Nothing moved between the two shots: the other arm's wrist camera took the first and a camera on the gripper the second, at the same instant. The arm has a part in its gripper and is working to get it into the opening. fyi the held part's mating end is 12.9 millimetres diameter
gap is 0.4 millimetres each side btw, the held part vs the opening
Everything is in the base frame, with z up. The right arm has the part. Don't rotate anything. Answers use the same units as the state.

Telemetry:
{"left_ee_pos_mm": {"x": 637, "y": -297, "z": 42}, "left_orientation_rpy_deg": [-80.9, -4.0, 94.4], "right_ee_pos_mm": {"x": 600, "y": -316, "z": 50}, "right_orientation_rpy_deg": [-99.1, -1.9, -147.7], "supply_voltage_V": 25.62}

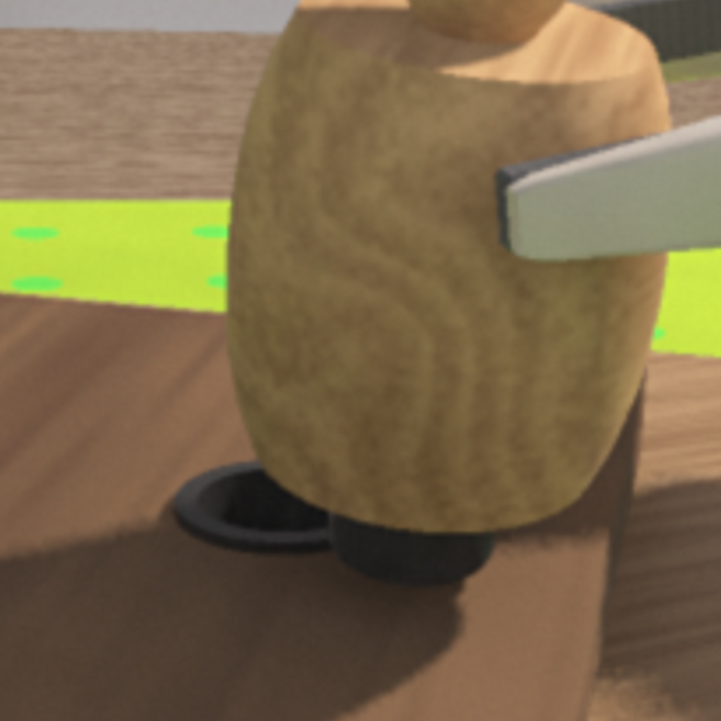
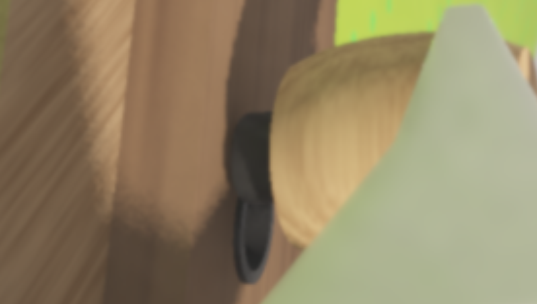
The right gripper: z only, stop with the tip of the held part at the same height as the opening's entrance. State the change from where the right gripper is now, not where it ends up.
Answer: {"x": 0, "y": 0, "z": -1}
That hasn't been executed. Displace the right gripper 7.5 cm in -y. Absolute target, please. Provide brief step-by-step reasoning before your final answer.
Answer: Now at {"x": 600, "y": -316, "z": 50}
Move by {"x": 0, "y": -75, "z": 0}
x: 600 + 0 = 600
y: -316 - 75 = -391
z: 50 + 0 = 50
Answer: {"x": 600, "y": -391, "z": 50}
